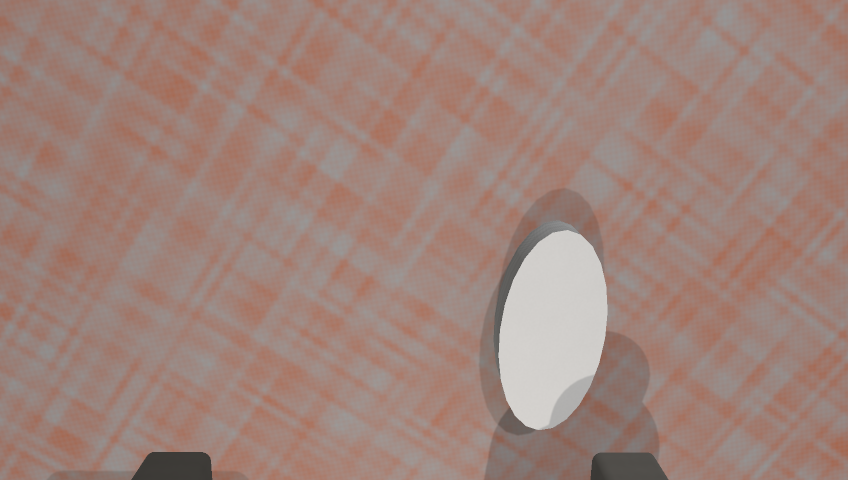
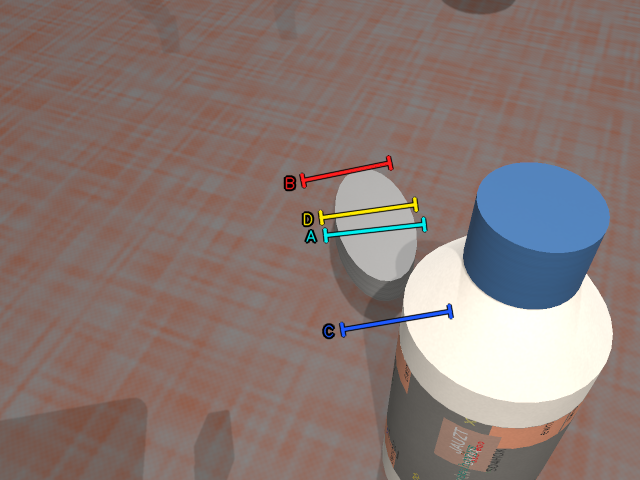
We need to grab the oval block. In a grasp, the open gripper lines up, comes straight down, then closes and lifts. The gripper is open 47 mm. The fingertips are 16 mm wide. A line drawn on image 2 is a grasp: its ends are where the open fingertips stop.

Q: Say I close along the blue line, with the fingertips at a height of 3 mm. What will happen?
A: The fingers miss it, and close on air.
